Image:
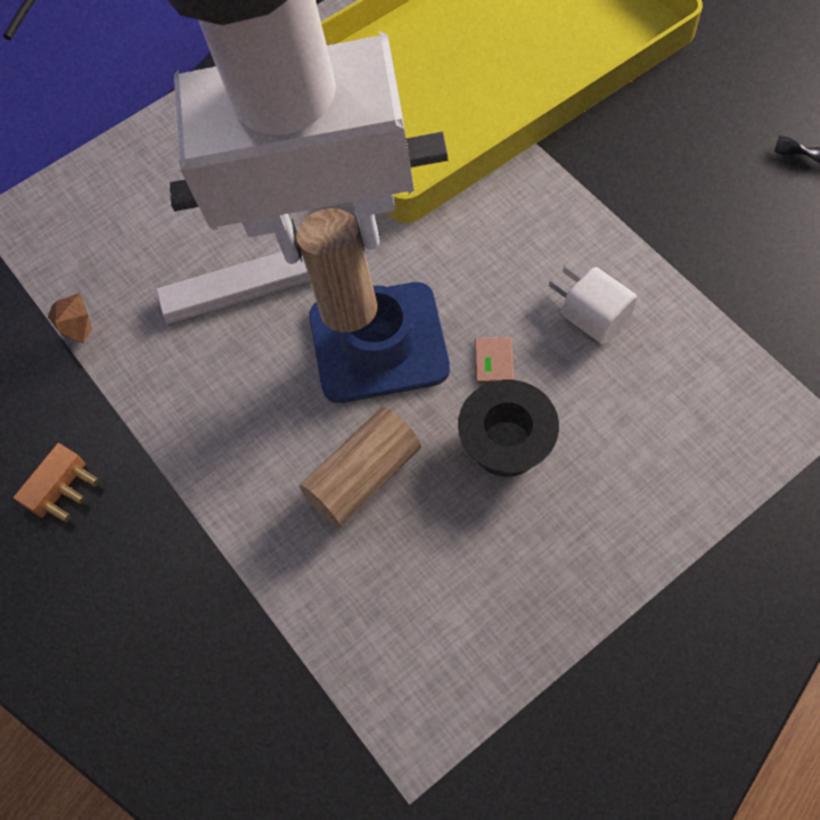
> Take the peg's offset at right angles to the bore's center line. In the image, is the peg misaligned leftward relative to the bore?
Yes

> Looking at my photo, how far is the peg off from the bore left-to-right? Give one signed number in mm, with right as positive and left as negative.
-13.1 mm

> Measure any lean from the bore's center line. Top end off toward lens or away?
away

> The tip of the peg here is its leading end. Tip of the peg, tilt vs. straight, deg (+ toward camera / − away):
8°

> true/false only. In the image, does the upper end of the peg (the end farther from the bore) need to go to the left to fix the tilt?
false

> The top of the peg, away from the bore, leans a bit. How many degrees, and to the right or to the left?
3° to the left
